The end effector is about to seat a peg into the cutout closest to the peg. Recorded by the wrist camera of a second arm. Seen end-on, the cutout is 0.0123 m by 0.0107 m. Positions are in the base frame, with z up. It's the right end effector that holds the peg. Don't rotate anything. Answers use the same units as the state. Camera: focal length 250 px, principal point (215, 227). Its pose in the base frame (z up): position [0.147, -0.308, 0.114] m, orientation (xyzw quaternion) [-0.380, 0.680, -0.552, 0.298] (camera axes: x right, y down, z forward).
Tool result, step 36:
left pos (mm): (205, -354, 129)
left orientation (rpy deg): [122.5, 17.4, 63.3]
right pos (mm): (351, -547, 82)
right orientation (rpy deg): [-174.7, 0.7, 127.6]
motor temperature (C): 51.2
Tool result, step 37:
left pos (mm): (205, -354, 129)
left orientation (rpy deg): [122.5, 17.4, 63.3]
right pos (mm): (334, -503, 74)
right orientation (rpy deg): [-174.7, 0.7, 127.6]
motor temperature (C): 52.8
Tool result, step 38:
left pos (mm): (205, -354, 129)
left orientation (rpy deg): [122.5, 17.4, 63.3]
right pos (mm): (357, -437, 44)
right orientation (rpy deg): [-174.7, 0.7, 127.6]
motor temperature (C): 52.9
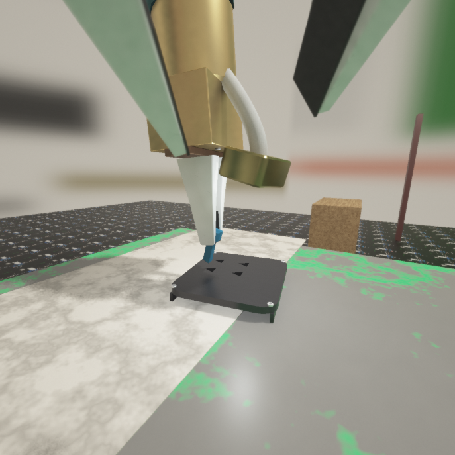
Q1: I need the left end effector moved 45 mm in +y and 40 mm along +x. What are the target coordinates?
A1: (245, -309, 129)
